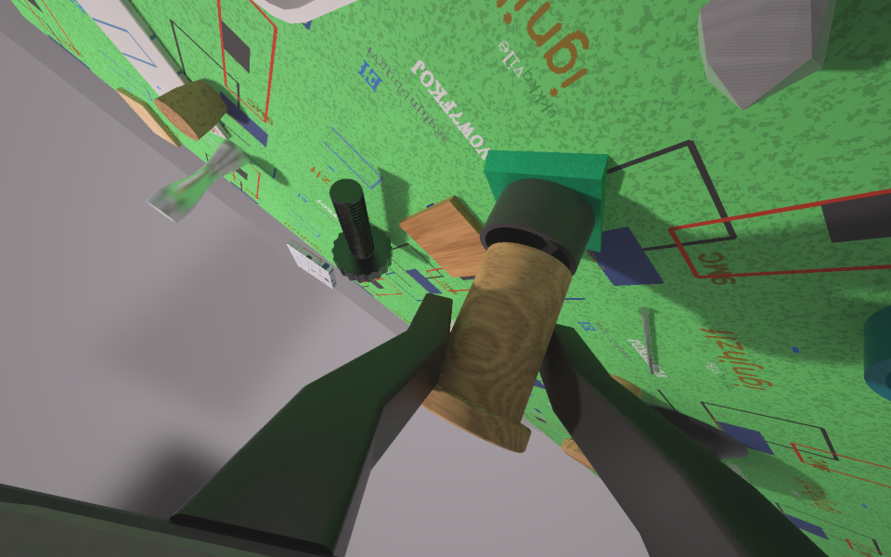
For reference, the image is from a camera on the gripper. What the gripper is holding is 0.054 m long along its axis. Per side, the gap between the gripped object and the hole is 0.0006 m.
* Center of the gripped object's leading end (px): (527, 266)
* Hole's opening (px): (525, 254)
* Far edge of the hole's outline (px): (518, 270)
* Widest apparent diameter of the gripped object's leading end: 89 px
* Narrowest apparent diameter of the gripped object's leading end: 34 px
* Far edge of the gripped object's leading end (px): (520, 279)
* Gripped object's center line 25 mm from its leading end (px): (500, 332)
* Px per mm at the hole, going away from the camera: 1.3
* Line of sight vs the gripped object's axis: 67.2°
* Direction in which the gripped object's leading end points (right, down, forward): [0.42, -0.87, 0.26]
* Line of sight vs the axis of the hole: 63.8°
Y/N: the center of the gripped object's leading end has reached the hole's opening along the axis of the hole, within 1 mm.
No
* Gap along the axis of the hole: 4.1 mm
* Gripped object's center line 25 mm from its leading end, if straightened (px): (498, 330)
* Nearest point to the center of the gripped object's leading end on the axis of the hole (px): (520, 264)
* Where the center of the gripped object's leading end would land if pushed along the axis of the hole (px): (531, 256)
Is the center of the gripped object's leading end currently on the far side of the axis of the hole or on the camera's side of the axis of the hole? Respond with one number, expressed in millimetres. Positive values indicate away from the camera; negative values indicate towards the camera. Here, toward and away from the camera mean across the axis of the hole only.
-0.7
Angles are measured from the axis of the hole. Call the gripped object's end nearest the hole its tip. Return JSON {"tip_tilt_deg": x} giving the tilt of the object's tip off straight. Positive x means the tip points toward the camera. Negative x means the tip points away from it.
{"tip_tilt_deg": 1.7}
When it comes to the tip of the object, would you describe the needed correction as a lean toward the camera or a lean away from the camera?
Away
